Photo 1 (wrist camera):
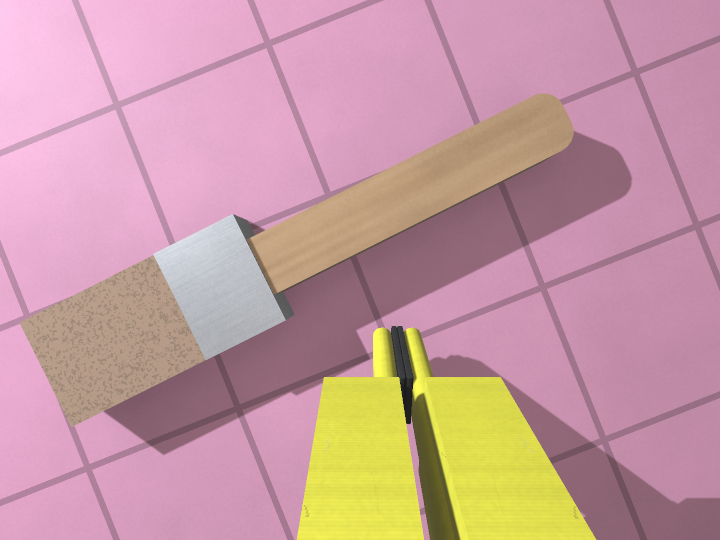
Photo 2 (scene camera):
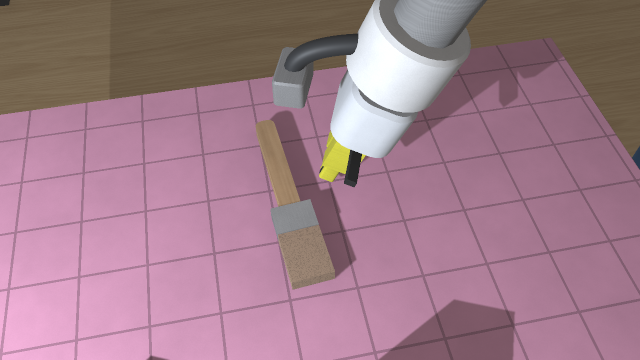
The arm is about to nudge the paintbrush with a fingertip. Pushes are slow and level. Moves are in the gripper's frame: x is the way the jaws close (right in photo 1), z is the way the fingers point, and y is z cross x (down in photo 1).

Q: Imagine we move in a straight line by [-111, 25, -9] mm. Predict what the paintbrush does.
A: It slides along with almost no turn.

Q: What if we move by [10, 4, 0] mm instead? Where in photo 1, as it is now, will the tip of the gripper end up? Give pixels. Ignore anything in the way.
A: [428, 357]

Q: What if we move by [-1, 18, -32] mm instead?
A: [401, 487]
